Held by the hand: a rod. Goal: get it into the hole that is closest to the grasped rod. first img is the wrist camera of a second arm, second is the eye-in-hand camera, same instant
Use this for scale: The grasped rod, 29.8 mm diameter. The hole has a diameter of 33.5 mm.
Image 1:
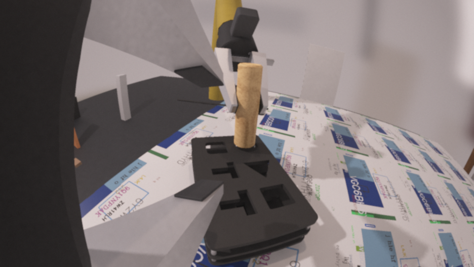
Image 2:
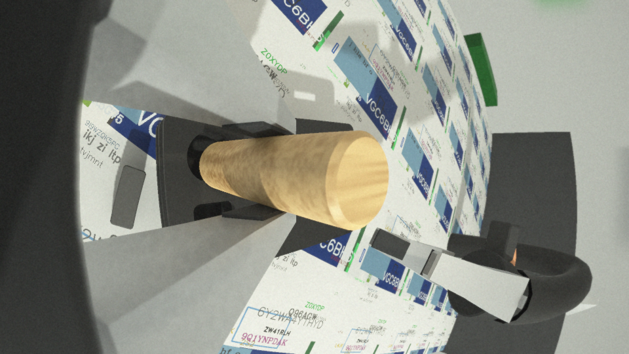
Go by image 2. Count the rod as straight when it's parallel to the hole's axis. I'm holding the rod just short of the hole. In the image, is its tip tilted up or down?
Up
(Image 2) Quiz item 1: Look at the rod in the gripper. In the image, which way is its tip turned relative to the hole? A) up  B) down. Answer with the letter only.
A
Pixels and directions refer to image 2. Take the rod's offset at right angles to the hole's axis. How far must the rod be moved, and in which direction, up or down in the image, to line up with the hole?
5.7 mm up
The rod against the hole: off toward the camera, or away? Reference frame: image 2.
away
